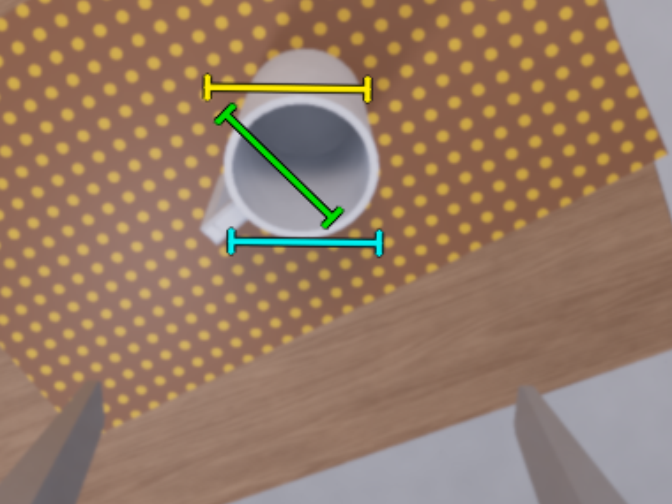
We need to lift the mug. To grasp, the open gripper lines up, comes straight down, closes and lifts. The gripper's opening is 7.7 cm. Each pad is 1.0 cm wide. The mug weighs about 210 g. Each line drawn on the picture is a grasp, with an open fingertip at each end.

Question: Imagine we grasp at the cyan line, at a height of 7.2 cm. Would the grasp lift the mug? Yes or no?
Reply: No
